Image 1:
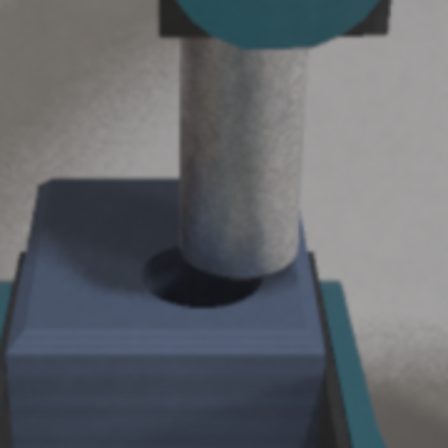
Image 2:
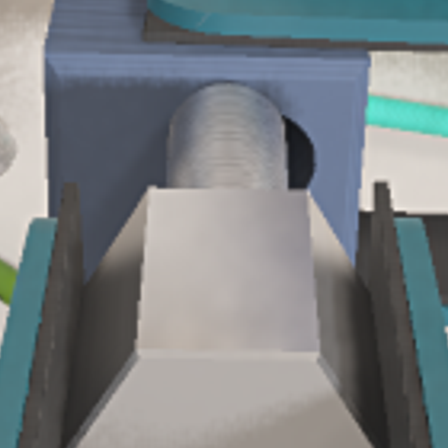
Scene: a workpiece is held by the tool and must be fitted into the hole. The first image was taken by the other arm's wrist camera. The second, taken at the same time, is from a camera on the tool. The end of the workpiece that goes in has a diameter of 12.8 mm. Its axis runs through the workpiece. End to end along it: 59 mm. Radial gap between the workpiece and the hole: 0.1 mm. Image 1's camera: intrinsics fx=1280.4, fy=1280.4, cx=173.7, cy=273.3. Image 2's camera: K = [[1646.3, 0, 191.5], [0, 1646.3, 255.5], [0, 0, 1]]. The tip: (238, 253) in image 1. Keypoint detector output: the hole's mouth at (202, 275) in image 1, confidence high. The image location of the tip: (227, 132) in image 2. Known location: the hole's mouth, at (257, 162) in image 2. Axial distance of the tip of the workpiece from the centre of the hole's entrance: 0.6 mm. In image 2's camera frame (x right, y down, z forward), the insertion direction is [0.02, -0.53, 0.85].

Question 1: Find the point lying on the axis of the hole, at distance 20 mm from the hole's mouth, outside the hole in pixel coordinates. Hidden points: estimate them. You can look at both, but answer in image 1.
(204, 103)
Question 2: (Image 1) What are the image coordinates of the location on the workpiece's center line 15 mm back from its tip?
(241, 128)
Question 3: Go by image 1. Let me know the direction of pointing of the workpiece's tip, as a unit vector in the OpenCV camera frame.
[0.00, 0.85, 0.53]
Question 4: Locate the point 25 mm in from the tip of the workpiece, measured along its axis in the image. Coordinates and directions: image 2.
(226, 252)
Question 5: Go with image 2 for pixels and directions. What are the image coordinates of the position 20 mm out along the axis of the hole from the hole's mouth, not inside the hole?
(260, 256)
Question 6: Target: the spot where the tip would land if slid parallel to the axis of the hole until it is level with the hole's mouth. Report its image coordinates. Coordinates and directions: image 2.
(227, 129)
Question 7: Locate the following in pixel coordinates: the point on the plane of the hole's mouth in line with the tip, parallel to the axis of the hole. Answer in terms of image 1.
(238, 257)
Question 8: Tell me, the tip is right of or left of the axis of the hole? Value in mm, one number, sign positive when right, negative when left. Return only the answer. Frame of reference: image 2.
-3.4
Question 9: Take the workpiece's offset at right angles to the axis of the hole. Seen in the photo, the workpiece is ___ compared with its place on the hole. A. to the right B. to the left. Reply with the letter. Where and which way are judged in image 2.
B
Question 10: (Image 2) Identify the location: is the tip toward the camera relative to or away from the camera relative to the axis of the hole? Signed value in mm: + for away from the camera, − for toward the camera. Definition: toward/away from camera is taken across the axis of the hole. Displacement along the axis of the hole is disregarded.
-4.1
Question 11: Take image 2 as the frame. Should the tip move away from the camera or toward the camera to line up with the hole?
Away
